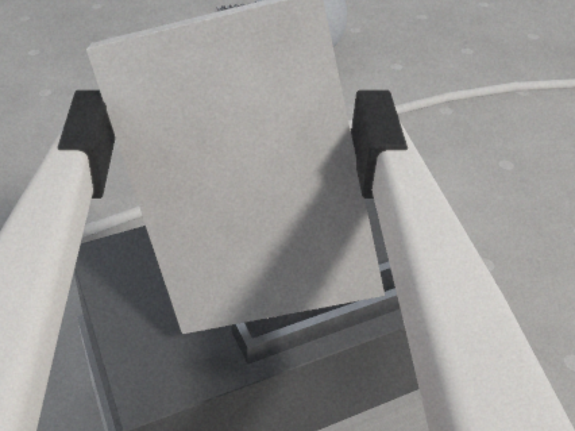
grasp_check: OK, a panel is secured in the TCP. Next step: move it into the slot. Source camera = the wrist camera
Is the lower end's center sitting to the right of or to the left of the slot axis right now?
left
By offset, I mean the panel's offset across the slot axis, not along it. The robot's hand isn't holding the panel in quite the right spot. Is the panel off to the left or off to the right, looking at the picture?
It's off to the left.
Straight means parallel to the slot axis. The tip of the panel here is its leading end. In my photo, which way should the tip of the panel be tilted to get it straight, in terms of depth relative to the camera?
Away from the camera
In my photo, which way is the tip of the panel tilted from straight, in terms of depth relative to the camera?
Toward the camera
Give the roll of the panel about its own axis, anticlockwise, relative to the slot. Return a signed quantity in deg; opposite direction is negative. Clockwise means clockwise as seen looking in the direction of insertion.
-22
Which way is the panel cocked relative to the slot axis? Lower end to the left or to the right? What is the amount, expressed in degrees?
15° right
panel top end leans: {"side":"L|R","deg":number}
{"side":"L","deg":15}
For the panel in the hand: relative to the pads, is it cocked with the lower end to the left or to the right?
right
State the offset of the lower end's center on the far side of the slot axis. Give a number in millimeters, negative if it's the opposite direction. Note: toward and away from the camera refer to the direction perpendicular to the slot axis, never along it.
-12.0
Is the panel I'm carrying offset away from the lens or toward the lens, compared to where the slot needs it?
It's offset toward the lens.
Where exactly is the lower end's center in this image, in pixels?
[281, 309]
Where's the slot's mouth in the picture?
[338, 296]
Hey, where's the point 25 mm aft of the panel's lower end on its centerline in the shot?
[258, 225]
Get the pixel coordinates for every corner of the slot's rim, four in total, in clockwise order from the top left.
[241, 318], [414, 259], [428, 276], [252, 338]
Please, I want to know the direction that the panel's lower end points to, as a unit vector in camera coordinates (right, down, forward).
[0.25, 0.91, 0.34]
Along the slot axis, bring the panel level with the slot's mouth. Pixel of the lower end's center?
[280, 326]
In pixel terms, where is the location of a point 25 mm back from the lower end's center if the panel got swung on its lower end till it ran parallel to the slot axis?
[284, 239]
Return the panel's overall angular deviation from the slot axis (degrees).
20
